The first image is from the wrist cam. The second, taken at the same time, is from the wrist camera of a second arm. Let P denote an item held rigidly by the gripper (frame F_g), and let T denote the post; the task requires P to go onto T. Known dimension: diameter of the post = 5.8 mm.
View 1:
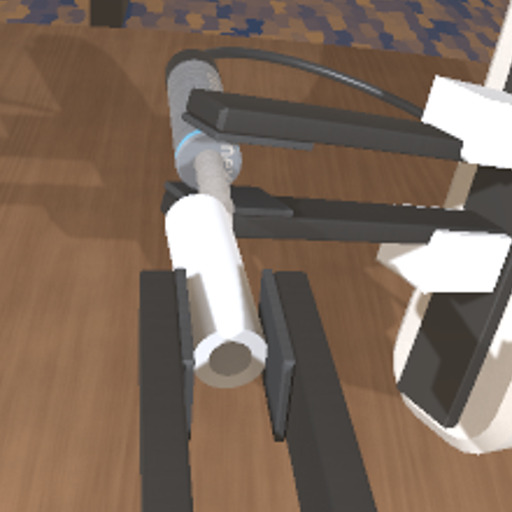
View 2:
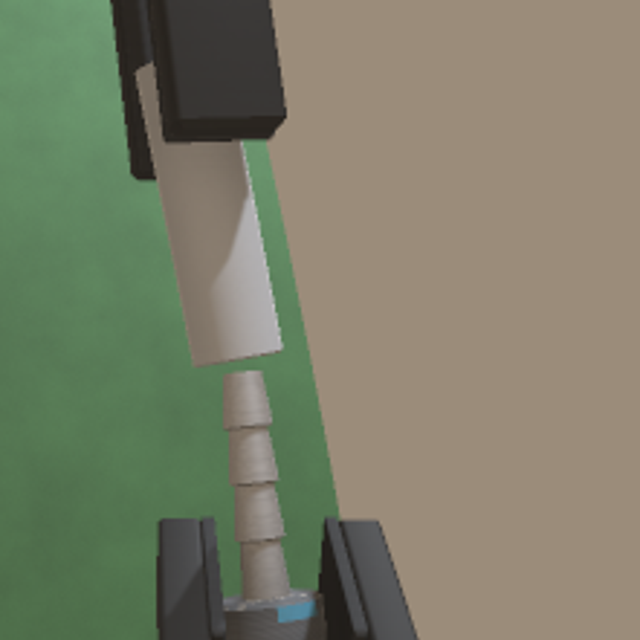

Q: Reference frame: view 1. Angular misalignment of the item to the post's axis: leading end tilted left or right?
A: left
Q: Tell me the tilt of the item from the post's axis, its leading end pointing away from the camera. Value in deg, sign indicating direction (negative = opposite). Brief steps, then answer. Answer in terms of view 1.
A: If it were straight, the item would be seen about 26° from end-on
It's seen about 33° from end-on
Its tail end leans 33 - 26 = 7° farther from the camera, so its leading end points closer to the camera
=> -7
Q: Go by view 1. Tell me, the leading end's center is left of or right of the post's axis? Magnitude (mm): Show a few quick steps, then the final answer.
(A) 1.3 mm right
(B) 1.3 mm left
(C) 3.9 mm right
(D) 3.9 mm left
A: Leading end at (196,221), post at (220,222)
Gap along the axis ≈ 2.0 mm
Pushed straight on, it lands at (195,216)
Its miss has a component of 22.9 px left
Scale that way ≈ 5.8 px/mm
Offset = 22.9 / 5.8 = 3.9 mm
=> D
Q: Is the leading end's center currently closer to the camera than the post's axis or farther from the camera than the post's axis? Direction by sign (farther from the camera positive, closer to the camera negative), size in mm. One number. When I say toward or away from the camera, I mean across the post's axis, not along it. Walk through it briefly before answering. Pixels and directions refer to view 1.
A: View 1: leading end at (196,221), post at (220,222)
View 2: leading end at (238,359), post at (241,373)
Let g be the gap along the axis, d the offset away from view 1's camera, and s the offset to the right in view 1
s ≈ -3.9 mm
In view 1 it looks -0.9 mm out along the axis: 0.45 g + 0.89 d + 0.02 s = -0.9
In view 2 it looks 1.6 mm out along the axis: 1.0 g + 0.03 d + 0.06 s = 1.6
Solving: g = 1.9 mm, d = -1.9 mm
=> -1.9
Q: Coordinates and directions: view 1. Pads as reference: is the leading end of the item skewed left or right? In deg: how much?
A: 4° left
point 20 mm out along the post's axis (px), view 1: (230,279)
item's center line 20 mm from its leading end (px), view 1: (213,290)
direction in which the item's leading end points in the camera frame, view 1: [-0.07, -0.61, 0.79]
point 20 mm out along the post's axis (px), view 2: (221,205)
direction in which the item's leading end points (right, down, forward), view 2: [0.19, 0.96, 0.18]
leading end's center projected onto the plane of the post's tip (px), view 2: (240,376)
